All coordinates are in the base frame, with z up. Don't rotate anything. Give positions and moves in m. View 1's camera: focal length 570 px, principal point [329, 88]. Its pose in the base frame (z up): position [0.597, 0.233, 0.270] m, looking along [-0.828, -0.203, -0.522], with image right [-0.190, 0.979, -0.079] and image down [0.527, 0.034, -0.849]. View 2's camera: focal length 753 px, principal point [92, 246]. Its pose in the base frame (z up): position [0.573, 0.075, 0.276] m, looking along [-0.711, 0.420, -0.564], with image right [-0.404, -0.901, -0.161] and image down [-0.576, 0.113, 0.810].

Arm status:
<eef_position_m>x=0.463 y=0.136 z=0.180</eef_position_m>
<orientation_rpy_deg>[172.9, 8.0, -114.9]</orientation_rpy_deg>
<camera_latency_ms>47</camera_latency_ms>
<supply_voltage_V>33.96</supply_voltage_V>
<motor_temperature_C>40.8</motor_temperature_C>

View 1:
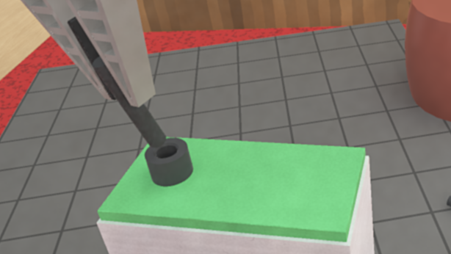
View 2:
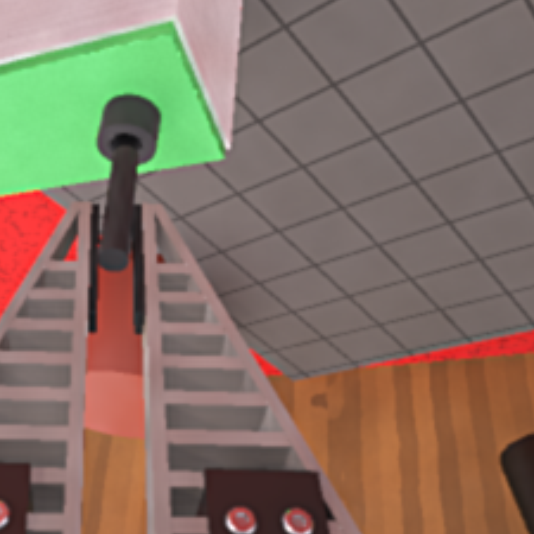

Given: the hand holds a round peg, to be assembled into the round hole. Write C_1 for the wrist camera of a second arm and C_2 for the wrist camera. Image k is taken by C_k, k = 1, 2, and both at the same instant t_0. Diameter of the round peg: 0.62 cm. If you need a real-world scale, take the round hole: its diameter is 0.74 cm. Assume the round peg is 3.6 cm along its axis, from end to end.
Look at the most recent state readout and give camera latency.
47 ms
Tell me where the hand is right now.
x=0.463 y=0.136 z=0.180
